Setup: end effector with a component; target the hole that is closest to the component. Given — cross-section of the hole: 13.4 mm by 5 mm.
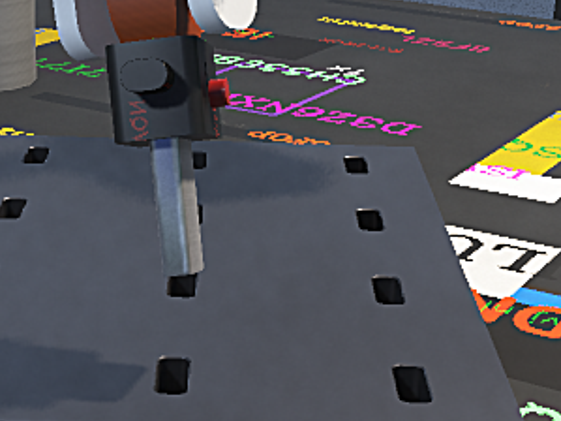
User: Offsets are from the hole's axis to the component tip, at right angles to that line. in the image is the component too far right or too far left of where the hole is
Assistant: too far right
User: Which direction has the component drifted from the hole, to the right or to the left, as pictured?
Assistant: It has drifted to the right.
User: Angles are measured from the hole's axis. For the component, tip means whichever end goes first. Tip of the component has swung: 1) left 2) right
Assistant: 2
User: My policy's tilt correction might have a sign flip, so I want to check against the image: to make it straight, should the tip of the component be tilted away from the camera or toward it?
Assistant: The tip should be tilted away from the camera.
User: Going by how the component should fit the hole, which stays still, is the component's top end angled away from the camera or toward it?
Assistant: The top end is angled 19 degrees away from the camera.
